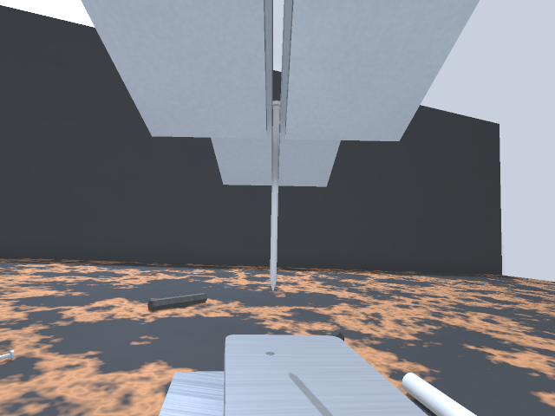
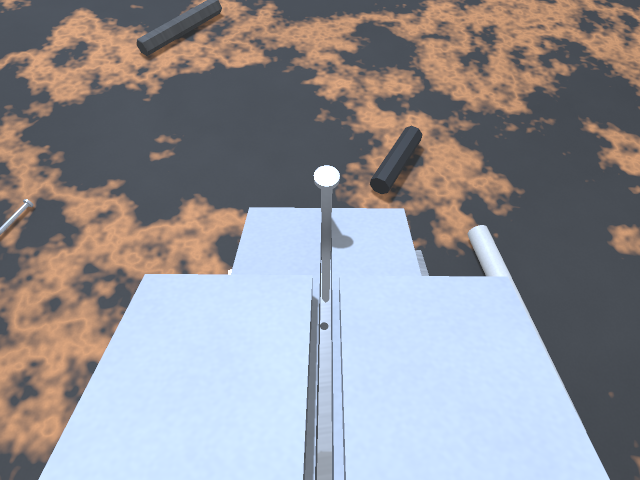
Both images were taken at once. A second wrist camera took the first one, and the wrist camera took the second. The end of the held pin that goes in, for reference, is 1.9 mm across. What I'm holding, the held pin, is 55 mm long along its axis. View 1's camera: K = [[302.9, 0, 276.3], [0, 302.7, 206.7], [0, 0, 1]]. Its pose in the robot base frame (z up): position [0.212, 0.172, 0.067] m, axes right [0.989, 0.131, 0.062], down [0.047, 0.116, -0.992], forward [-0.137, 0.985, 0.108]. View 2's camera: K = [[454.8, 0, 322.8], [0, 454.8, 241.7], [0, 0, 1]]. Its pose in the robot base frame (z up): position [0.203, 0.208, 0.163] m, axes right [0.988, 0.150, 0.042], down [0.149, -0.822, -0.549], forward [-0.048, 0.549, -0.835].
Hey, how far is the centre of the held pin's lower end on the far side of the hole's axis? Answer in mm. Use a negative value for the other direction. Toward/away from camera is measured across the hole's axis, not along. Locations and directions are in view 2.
-0.7

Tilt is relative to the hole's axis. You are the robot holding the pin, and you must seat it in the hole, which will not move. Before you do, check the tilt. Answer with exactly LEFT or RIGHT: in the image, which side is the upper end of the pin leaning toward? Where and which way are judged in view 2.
LEFT

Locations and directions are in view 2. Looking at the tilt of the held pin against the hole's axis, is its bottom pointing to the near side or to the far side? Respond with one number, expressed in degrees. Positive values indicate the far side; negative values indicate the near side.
5

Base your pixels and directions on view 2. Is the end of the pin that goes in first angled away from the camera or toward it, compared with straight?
away
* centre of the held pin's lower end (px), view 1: x=273, y=290
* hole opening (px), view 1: x=270, y=353
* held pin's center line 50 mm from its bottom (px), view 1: x=276, y=121
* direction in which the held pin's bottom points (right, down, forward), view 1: [-0.02, 1.00, -0.03]
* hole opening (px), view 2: x=324, y=326
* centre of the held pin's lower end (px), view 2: x=325, y=302
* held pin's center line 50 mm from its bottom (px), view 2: x=326, y=195
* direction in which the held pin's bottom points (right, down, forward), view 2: [0.00, 0.49, 0.87]
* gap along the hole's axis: 17.8 mm
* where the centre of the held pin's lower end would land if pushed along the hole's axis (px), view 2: x=323, y=328
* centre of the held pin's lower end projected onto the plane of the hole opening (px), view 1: x=269, y=354

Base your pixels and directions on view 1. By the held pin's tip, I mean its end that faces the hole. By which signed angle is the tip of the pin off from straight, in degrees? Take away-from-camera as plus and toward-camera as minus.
+4°

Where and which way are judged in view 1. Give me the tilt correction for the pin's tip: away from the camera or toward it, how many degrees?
Toward the camera, 4°
